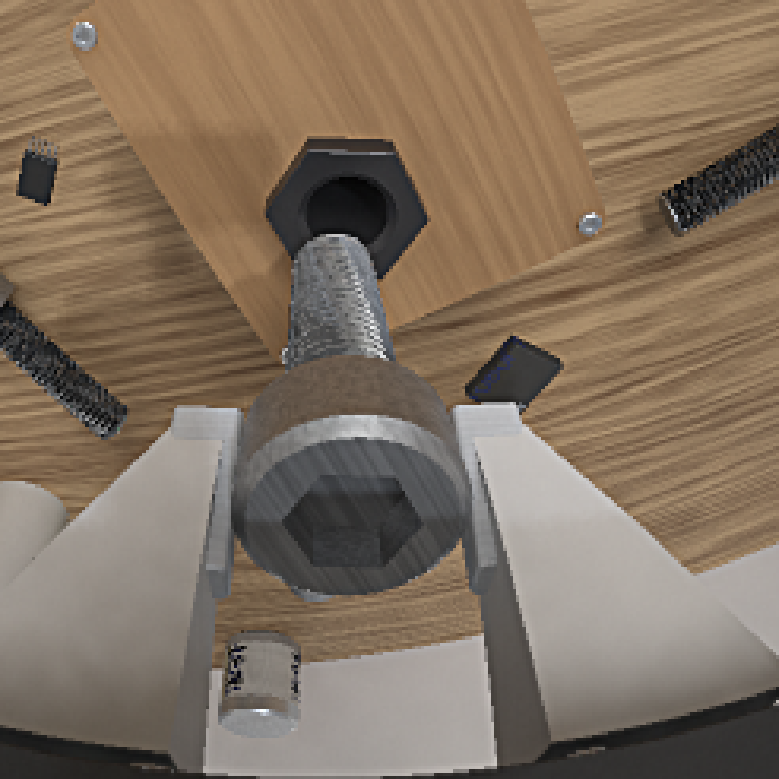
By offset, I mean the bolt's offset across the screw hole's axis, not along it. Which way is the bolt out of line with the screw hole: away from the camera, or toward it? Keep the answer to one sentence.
It is out of line away from the camera.

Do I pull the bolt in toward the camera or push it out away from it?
Pull it in toward the camera, 10 mm.

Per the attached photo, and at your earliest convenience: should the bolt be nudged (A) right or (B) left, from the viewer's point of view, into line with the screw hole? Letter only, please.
A

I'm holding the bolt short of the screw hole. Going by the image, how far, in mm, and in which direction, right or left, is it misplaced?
4 mm, left

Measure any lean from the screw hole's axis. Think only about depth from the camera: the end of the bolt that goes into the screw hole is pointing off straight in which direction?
Away from the camera

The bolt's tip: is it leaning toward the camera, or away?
away

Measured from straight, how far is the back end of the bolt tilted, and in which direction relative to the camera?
11.8°, toward the camera
